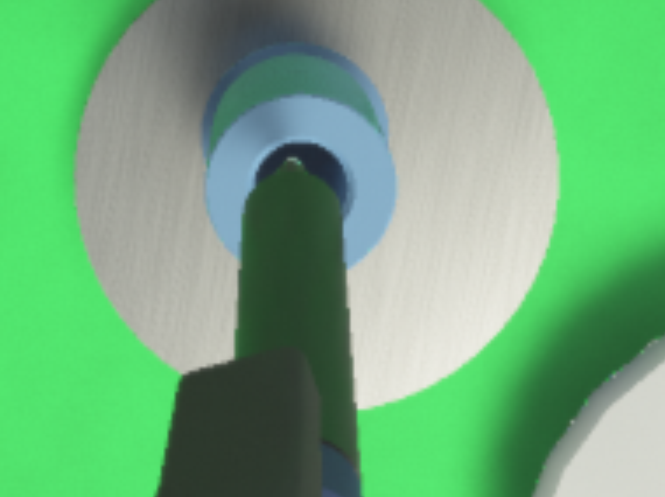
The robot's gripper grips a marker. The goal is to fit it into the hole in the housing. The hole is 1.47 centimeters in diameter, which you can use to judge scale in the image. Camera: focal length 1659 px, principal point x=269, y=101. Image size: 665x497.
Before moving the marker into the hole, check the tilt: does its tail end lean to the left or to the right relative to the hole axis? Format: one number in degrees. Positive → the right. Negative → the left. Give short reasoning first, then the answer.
Leading end at x=291, y=161
50 mm back along its center line: x=292, y=316
If it were straight, that would be at x=299, y=244
The difference has a component of 5.9 px to the left
At about 8.08 px/mm, that's 5.9 / 8.08 = 0.7 mm
Its tail end leans asin(0.7 / 50) = 1° that way, so its leading end points to the right
Answer: -1
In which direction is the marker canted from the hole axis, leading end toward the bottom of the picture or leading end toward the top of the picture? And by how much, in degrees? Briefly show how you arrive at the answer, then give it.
Leading end at x=291, y=161
50 mm back along its center line: x=292, y=316
If it were straight, that would be at x=299, y=244
The difference has a component of 73.8 px toward the bottom of the picture
At about 7.81 px/mm, that's 73.8 / 7.81 = 9.4 mm
Its tail end leans asin(9.4 / 50) = 11° that way, so its leading end points toward the top of the picture
Answer: Up, 11°
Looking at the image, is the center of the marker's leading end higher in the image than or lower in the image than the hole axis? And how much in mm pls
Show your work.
Leading end at x=291, y=161, hole at x=300, y=189
Gap along the axis ≈ 2.2 mm
Pushed straight in, it lands at x=291, y=158
Its miss has a component of 31.0 px toward the top of the picture
Scale that way ≈ 6.34 px/mm
Offset = 31.0 / 6.34 = 4.9 mm
Answer: Higher, 4.9 mm
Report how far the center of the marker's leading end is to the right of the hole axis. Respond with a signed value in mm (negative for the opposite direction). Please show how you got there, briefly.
Leading end at x=291, y=161, hole at x=300, y=189
Gap along the axis ≈ 2.2 mm
Pushed straight in, it lands at x=291, y=158
Its miss has a component of 9.4 px to the left
Scale that way ≈ 6.48 px/mm
Offset = 9.4 / 6.48 = 1.5 mm
Answer: -1.5
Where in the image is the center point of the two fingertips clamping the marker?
x=280, y=482
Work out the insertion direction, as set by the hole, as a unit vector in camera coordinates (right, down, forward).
[0.00, -0.17, 0.99]
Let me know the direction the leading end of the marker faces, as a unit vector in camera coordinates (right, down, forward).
[0.01, -0.35, 0.94]
